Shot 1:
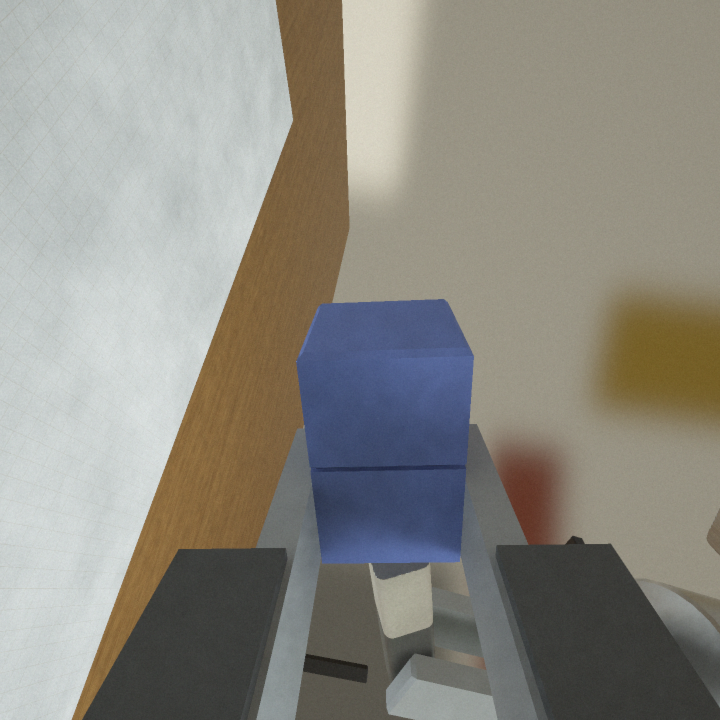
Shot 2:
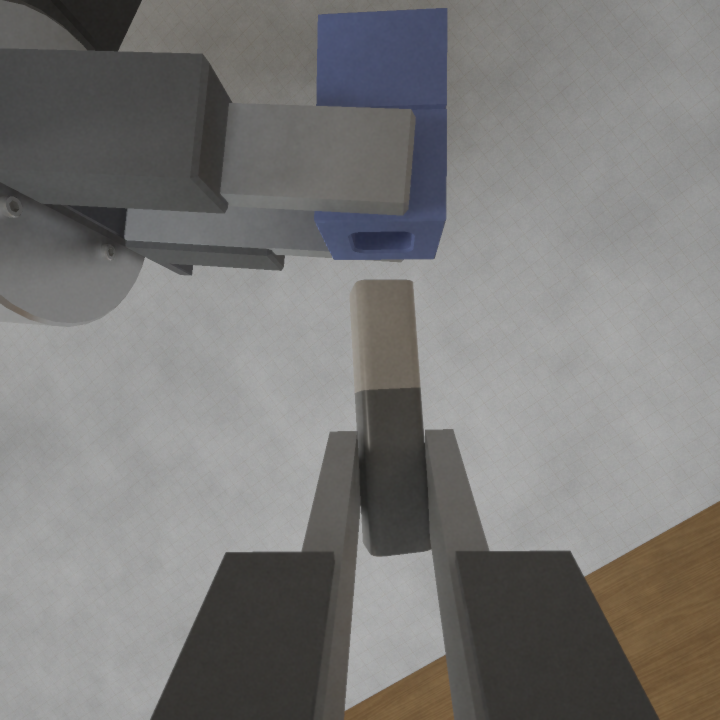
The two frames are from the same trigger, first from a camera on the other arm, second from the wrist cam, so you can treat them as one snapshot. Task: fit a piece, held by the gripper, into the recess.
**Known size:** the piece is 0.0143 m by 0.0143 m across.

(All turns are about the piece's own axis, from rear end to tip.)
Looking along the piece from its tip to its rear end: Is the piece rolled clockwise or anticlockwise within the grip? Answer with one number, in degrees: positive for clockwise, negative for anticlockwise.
-14
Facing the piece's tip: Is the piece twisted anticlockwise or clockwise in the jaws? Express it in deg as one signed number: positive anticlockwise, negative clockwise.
14
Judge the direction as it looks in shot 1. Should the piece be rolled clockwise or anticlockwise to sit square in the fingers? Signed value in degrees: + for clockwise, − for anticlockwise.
14
